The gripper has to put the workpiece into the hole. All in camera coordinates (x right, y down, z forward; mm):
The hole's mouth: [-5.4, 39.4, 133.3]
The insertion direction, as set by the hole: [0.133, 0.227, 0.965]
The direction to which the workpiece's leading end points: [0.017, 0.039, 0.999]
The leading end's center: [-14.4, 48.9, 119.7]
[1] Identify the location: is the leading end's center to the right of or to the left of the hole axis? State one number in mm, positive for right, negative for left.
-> -7.4
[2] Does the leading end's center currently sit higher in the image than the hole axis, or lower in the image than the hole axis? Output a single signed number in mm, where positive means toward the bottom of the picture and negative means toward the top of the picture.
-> 12.4
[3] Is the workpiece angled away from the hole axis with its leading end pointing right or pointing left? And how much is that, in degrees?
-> Left, 7°
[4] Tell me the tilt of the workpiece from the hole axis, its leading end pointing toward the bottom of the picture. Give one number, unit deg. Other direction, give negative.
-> -11
